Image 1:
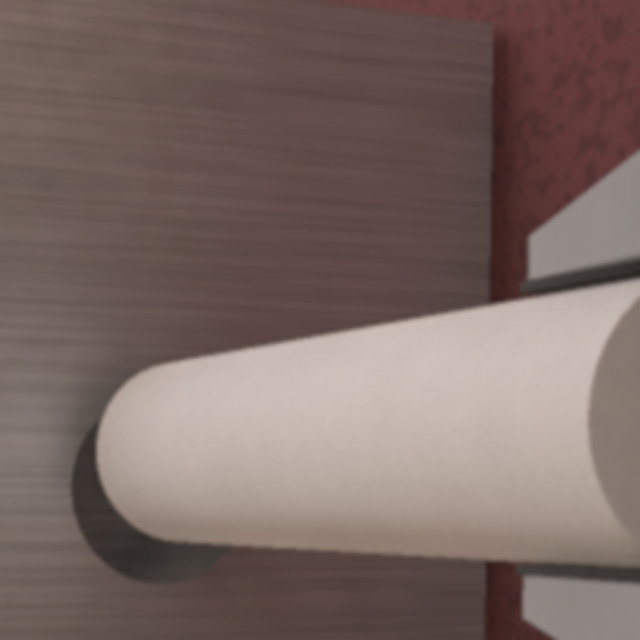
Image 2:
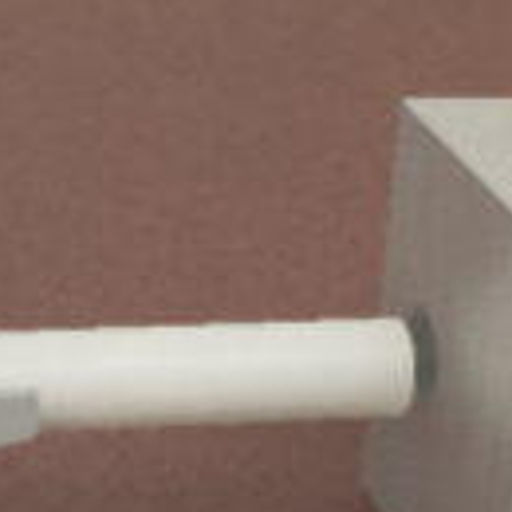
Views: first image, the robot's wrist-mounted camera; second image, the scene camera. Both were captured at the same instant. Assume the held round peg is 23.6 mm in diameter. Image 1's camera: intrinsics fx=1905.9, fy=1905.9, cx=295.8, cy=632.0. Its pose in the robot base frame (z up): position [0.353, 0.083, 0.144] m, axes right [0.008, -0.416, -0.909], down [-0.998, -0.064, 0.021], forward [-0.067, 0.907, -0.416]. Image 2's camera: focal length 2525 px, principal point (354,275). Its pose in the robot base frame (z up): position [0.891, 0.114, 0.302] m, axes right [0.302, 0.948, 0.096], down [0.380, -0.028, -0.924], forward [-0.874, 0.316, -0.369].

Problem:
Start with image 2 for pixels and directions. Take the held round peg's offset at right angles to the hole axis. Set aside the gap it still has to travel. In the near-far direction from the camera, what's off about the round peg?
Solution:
It's too near the camera.
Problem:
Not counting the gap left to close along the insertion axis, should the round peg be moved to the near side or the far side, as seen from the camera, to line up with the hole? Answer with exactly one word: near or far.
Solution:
far
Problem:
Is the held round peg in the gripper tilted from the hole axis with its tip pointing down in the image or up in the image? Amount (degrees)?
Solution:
0°
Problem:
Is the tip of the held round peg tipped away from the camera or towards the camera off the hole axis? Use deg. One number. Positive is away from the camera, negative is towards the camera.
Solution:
0
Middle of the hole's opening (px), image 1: (162,489)
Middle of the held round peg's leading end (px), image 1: (181,452)
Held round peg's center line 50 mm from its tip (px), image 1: (348,442)
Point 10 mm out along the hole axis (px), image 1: (189,488)
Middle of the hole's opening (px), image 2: (419,358)
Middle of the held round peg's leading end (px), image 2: (397,366)
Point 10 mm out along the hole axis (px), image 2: (381,359)
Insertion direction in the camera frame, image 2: [0.95, -0.03, 0.32]
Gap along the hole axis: 7.4 mm
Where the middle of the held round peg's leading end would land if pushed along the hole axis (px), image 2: (425,365)
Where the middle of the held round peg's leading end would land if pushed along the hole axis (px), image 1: (162,453)
